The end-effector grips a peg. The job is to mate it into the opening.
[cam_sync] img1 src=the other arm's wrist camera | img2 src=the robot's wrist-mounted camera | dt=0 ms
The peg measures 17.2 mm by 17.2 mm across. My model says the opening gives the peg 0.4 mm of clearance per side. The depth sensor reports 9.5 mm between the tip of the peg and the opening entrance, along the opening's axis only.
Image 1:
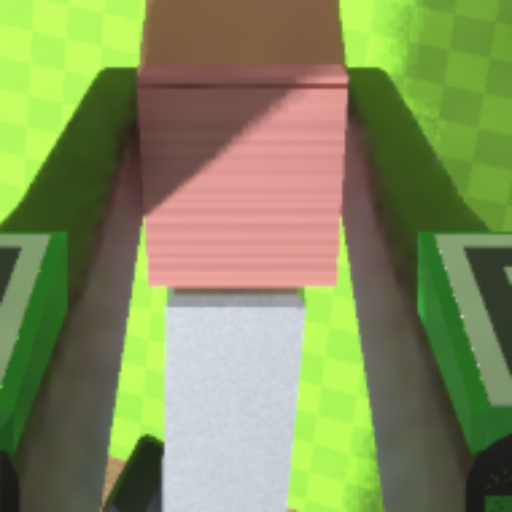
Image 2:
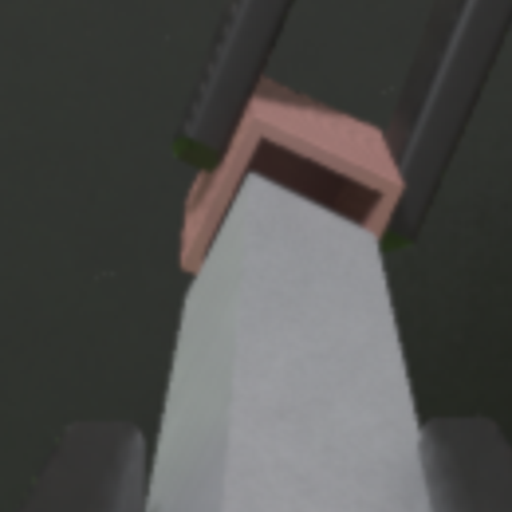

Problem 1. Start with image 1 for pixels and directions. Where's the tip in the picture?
(235, 238)
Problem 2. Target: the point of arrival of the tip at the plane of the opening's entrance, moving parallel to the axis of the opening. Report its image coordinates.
(235, 185)
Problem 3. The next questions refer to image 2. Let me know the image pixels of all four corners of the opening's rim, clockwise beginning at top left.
(260, 135), (384, 193), (324, 317), (200, 260)
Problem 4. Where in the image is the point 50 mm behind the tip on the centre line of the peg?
(281, 427)
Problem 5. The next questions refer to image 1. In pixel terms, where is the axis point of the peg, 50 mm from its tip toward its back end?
(223, 470)
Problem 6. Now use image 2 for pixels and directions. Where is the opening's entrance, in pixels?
(292, 226)
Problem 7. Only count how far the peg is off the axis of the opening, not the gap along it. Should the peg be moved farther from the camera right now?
No
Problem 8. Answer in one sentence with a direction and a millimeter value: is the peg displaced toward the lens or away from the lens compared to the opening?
It is displaced 1.5 mm away from the lens.
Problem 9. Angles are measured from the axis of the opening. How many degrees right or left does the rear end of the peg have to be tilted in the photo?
2° right.
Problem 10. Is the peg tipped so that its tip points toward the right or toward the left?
Its tip points toward the right.
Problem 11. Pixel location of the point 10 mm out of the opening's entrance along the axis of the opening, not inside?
(296, 250)
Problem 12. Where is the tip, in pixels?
(280, 263)
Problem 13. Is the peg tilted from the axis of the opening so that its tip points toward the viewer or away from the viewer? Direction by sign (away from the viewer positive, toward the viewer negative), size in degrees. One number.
1
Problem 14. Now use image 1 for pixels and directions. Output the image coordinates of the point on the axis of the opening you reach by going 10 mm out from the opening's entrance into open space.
(242, 257)
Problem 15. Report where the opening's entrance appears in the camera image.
(242, 202)
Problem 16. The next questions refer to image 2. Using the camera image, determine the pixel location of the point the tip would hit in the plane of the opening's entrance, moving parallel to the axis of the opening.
(278, 240)
